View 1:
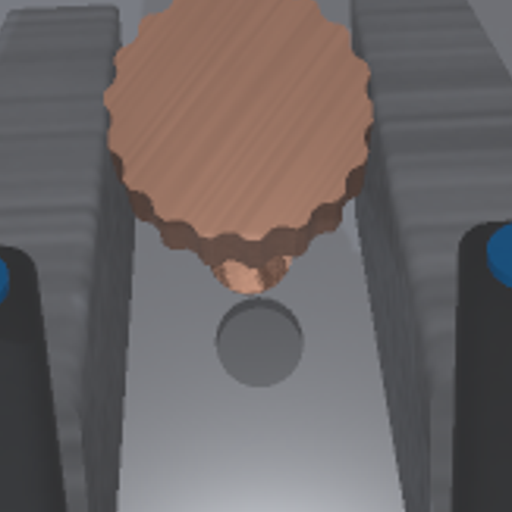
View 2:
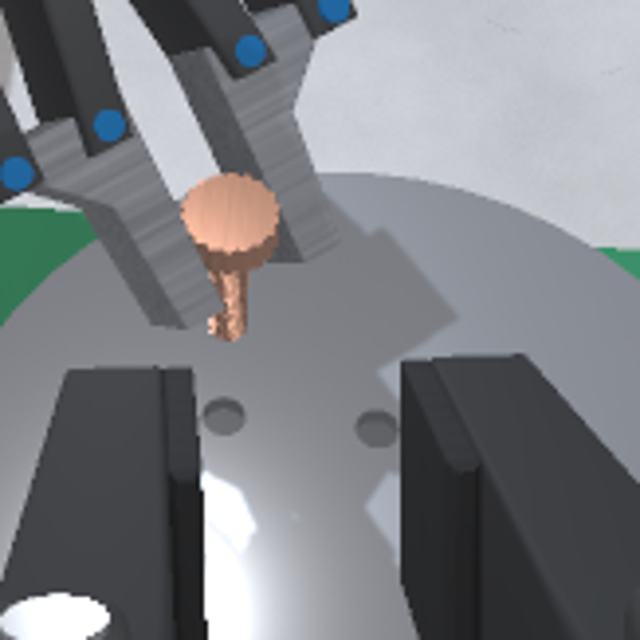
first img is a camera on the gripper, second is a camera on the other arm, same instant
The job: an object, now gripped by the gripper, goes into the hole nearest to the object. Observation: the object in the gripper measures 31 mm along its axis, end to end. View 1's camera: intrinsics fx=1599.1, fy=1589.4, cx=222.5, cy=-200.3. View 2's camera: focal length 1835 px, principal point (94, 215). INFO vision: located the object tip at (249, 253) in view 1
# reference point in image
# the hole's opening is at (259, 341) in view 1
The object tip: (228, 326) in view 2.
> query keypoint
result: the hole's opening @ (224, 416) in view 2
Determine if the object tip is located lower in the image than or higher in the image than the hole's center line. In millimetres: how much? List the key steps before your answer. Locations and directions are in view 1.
Tip at (249, 253), hole at (259, 341)
Gap along the axis ≈ 28.6 mm
Pushed straight in, it lands at (253, 341)
Its miss has a component of 0.8 px up in the image
Scale that way ≈ 12.15 px/mm
Offset = 0.8 / 12.15 = 0.1 mm
Answer: 0.1 mm higher
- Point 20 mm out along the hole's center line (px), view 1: (257, 284)
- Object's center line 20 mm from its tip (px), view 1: (243, 165)
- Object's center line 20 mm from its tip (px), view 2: (229, 253)
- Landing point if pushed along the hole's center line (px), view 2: (226, 415)
